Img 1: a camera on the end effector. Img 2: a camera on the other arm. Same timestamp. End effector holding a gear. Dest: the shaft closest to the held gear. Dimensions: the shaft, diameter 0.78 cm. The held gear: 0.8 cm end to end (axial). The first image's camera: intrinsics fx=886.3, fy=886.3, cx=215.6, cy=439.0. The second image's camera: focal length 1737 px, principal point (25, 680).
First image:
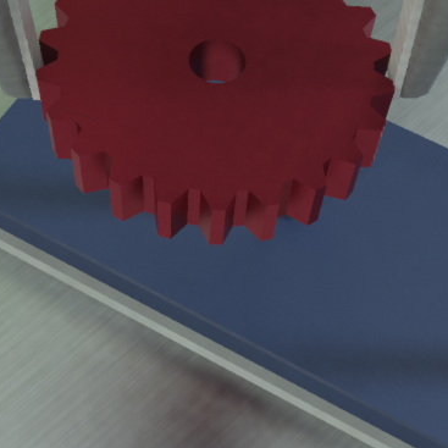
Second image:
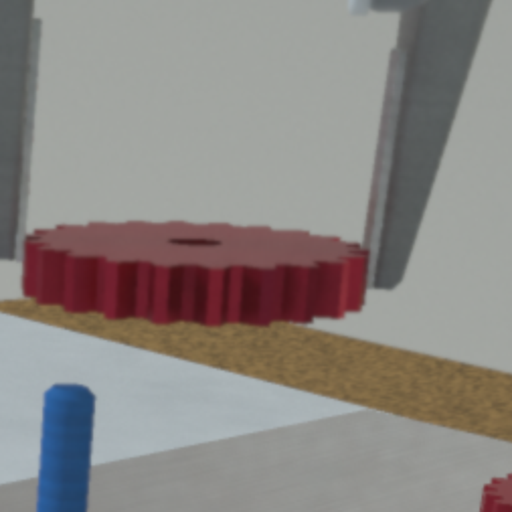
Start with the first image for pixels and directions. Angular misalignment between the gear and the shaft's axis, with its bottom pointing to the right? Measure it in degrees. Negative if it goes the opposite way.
-2
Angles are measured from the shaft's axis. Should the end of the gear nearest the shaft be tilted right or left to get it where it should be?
right
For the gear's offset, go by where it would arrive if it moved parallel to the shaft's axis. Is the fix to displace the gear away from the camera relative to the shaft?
Yes
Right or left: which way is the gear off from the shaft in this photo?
It's off to the left.
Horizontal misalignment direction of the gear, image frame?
left
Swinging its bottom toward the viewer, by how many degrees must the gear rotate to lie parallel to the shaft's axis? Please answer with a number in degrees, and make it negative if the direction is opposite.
0
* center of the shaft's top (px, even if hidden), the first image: (320, 67)
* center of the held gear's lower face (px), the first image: (214, 101)
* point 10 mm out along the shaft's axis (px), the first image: (328, 22)
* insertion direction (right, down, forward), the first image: [-0.02, 0.37, 0.93]
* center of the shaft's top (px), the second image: (70, 386)
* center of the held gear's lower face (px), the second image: (191, 296)
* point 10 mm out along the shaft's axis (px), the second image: (75, 319)
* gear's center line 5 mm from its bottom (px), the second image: (193, 263)
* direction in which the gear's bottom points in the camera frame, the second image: [-0.03, 0.93, 0.37]
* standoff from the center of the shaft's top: 11 mm
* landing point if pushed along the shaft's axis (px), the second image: (184, 369)
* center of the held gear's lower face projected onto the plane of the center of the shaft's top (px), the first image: (213, 150)
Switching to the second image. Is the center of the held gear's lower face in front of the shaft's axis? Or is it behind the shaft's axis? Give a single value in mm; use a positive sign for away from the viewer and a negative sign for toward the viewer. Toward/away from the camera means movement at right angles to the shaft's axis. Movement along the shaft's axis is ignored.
+20
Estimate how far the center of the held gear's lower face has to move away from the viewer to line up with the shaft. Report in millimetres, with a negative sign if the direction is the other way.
-20
